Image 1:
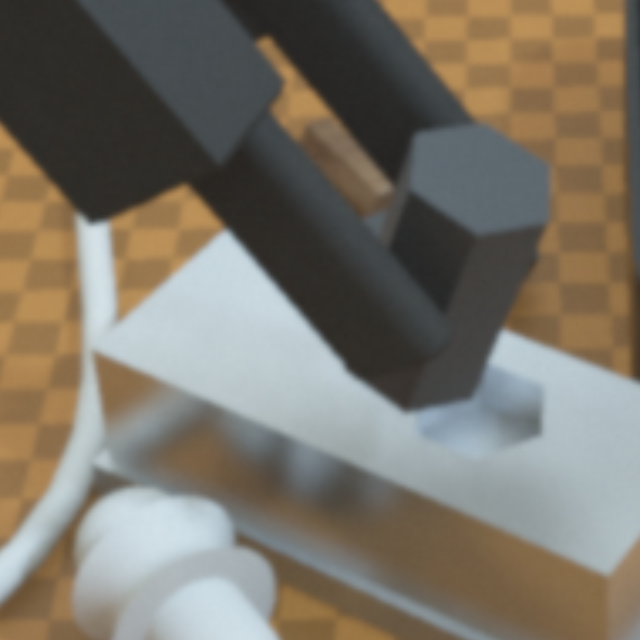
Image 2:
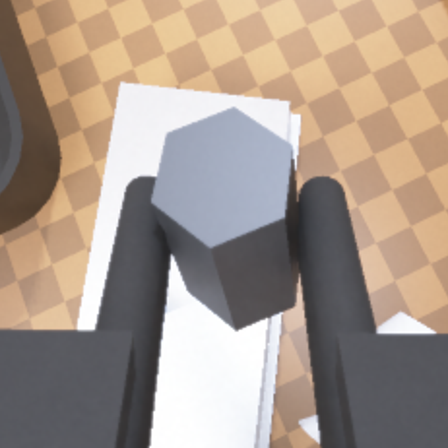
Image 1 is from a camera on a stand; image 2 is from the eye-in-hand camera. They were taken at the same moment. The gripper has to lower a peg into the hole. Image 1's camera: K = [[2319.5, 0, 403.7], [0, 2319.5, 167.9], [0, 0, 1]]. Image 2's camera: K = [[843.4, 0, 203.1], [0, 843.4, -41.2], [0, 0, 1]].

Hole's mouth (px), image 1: [479, 409]
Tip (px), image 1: [410, 356]
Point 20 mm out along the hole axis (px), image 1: [476, 309]
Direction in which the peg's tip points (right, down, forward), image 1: [-0.25, 0.70, 0.67]
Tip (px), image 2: [245, 267]
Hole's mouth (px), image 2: [175, 254]
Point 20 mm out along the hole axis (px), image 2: [159, 250]
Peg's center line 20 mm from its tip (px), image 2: [234, 221]
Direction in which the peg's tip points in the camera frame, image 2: [0.12, 0.64, 0.76]
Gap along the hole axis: 22.4 mm
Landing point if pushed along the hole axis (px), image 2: [252, 270]
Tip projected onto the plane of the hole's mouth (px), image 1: [417, 469]
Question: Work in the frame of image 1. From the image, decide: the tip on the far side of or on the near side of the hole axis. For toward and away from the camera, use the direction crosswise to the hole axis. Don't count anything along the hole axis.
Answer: Near side
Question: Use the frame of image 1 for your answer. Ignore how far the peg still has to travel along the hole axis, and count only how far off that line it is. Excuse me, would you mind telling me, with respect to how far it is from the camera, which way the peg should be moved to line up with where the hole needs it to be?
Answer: Farther from the camera
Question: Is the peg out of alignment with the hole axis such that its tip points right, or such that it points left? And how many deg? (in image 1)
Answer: 17° left
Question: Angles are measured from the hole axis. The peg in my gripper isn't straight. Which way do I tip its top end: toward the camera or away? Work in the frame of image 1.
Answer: Away from the camera.
